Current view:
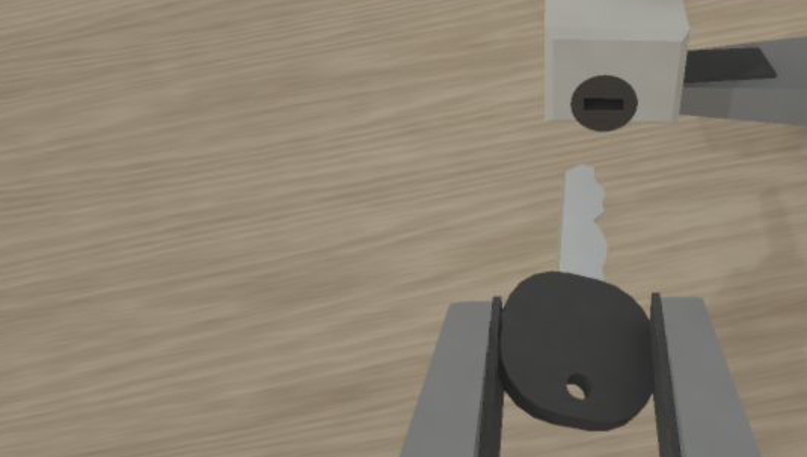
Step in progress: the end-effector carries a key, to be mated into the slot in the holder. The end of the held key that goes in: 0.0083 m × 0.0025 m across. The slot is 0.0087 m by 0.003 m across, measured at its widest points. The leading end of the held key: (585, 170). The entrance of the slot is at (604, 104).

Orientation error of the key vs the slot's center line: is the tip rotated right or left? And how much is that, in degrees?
right, 4°
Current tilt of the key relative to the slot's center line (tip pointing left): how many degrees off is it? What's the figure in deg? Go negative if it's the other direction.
-4
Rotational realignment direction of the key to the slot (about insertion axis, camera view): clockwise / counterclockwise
counterclockwise
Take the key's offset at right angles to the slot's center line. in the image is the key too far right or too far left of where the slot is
too far left
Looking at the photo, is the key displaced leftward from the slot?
Yes
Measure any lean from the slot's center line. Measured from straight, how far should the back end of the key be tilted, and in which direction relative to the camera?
7°, toward the camera
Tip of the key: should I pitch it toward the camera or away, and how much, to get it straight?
Away, 7°
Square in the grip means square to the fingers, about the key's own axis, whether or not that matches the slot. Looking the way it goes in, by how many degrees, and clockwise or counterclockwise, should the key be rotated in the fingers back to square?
It should be rotated 19° counterclockwise back to square.
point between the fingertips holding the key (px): (577, 320)
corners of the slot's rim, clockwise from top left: (583, 97), (625, 98), (624, 110), (583, 109)
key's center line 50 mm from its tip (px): (574, 416)
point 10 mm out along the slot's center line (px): (606, 131)
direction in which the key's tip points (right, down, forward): [0.02, -0.74, 0.67]
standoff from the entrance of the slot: 22.2 mm
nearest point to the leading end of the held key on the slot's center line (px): (609, 169)
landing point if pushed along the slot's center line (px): (583, 105)
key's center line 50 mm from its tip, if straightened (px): (594, 392)
